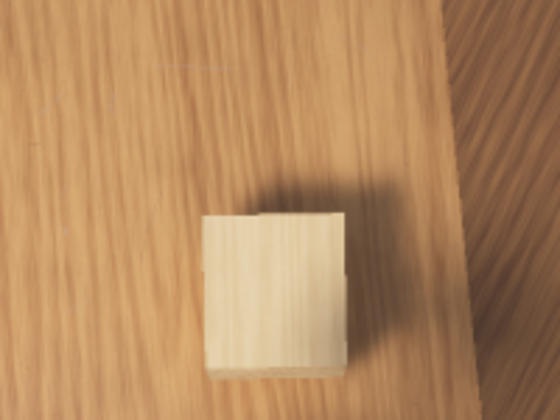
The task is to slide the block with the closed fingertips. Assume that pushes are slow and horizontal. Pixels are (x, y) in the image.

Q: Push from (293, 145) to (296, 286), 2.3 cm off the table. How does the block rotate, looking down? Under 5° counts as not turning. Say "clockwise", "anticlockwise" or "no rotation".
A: clockwise

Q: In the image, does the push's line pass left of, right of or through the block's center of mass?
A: Right of it

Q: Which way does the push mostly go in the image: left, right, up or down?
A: down
